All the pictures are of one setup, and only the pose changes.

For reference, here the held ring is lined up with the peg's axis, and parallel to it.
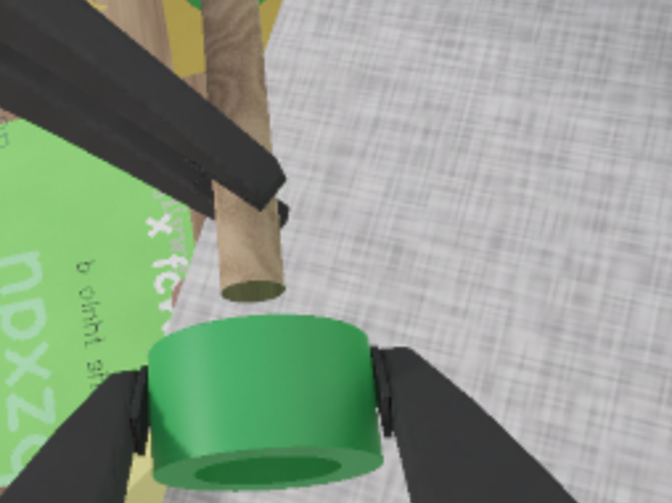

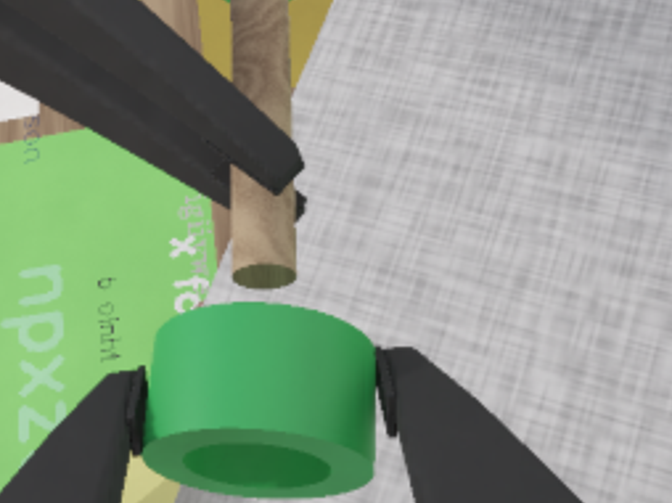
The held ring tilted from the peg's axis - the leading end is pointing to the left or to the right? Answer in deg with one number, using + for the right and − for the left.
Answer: 4.1
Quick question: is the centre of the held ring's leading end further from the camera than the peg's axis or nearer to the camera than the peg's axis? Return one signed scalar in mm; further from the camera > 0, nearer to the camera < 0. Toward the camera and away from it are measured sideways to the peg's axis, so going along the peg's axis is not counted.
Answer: 2.9
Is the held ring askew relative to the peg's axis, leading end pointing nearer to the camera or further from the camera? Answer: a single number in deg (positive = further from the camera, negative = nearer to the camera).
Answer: 3.4
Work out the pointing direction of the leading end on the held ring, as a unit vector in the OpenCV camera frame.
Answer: [0.10, -0.89, 0.45]

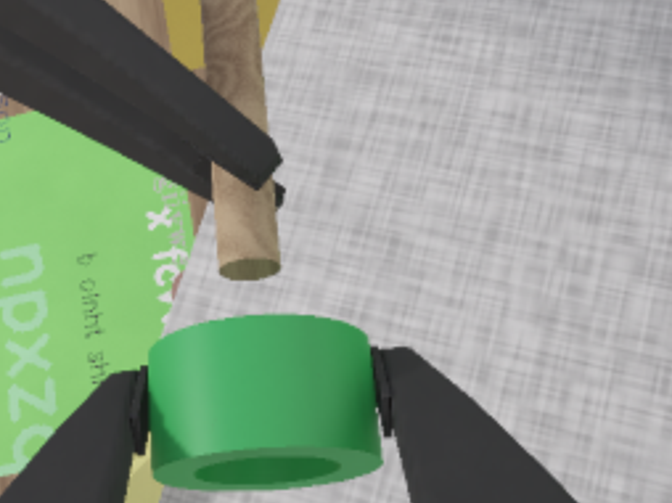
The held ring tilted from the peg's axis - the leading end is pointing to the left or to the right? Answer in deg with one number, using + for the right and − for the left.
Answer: 0.3
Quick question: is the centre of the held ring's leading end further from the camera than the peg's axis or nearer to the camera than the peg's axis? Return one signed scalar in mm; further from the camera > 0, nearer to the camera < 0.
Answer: -2.9
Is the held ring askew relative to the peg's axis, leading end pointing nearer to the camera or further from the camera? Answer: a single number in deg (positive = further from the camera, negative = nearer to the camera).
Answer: 0.0
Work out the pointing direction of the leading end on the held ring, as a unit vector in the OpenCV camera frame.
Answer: [-0.04, -0.93, 0.37]

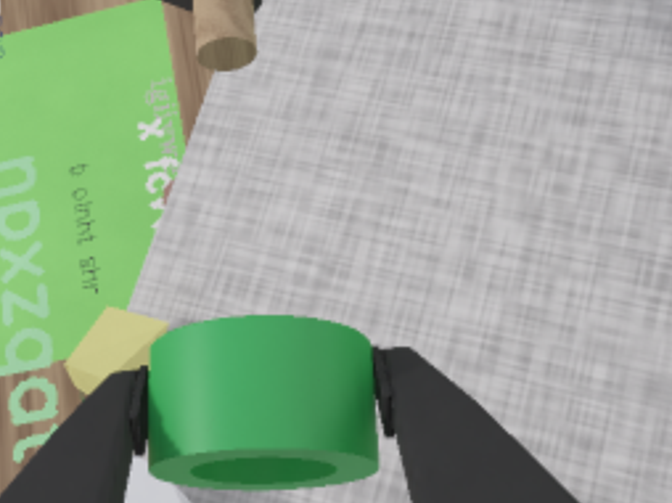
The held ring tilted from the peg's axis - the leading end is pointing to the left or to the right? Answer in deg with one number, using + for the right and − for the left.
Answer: 2.7
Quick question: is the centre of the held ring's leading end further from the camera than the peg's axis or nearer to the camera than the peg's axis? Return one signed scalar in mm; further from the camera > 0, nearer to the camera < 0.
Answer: 5.1
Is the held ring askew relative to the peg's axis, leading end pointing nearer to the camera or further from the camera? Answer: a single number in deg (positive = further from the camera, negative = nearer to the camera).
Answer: -0.1
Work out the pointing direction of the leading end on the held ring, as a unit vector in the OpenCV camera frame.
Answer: [0.00, -0.93, 0.36]

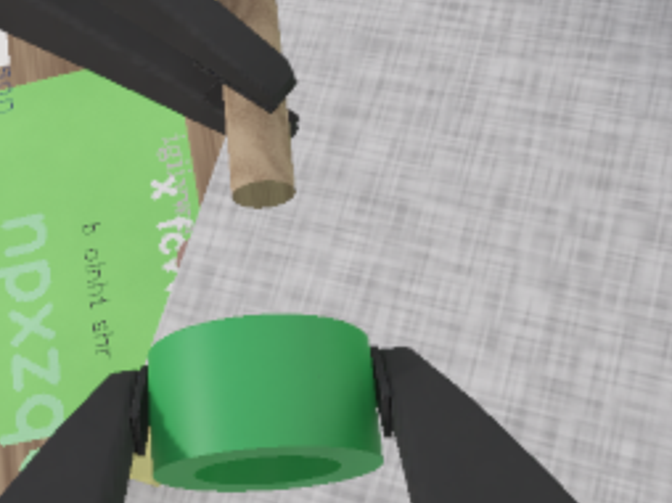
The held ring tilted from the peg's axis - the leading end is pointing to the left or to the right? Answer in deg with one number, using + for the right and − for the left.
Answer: 0.0
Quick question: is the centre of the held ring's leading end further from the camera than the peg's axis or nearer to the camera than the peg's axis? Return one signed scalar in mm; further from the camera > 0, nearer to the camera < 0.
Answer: 4.5
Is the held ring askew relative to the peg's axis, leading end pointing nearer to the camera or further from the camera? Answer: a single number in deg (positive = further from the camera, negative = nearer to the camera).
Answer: 0.1
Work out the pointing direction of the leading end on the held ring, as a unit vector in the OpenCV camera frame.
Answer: [-0.05, -0.93, 0.37]

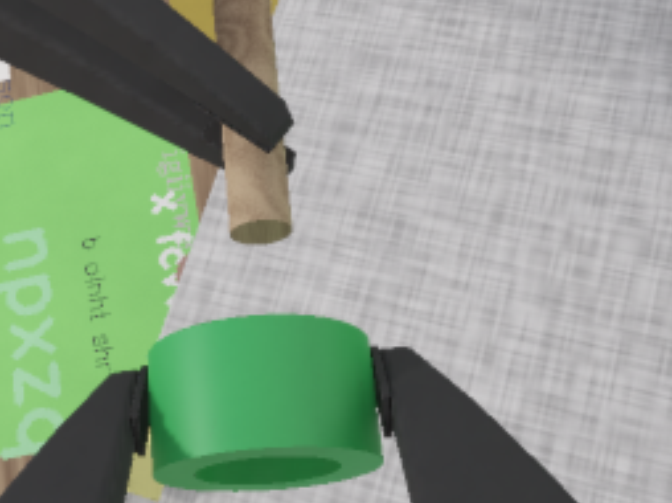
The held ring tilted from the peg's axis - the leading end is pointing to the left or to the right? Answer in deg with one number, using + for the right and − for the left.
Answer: 0.0
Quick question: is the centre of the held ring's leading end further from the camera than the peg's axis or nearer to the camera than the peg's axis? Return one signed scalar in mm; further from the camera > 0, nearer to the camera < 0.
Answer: -0.5
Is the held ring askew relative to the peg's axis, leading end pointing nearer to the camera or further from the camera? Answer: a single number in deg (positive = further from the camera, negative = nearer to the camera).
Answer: 0.0
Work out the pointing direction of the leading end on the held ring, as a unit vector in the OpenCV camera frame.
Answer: [-0.05, -0.93, 0.36]

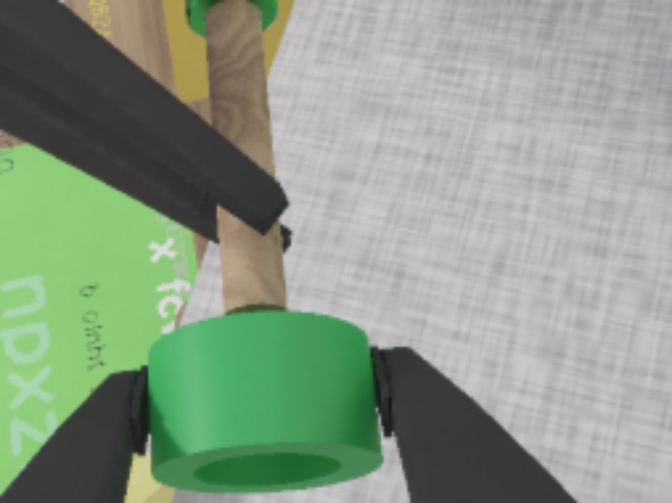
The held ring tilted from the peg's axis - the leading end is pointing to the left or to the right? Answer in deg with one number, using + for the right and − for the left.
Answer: 0.2
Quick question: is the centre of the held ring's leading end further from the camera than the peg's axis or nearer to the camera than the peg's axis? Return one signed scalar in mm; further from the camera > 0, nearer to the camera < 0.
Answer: -2.6
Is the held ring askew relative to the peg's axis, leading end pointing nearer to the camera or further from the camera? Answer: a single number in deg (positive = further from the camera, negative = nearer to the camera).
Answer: 0.2
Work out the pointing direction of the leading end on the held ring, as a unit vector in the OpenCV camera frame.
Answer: [-0.04, -0.92, 0.39]

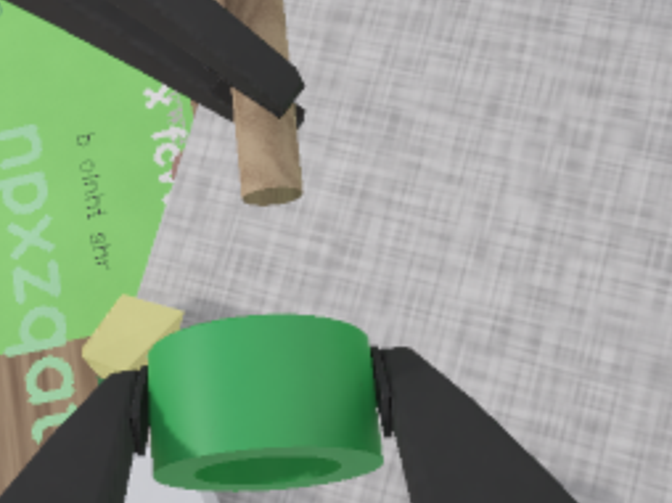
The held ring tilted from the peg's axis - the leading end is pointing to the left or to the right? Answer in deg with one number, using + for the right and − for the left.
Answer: 0.4
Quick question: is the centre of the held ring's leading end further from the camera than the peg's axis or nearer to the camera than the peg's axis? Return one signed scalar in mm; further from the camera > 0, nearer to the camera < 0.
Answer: -4.8
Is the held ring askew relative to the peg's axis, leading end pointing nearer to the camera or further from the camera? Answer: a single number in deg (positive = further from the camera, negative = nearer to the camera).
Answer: 8.5
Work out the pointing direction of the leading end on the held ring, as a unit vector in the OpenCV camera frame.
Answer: [-0.05, -0.93, 0.36]
